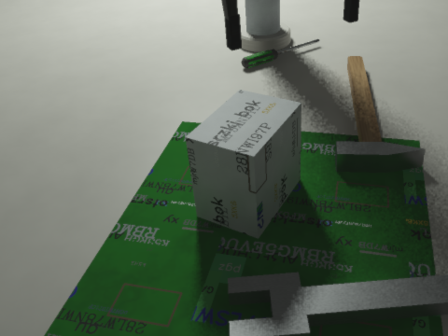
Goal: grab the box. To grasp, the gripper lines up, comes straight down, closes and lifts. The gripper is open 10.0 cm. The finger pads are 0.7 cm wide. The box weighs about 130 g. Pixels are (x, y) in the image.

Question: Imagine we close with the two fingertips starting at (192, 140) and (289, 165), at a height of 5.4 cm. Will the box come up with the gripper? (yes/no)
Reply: yes
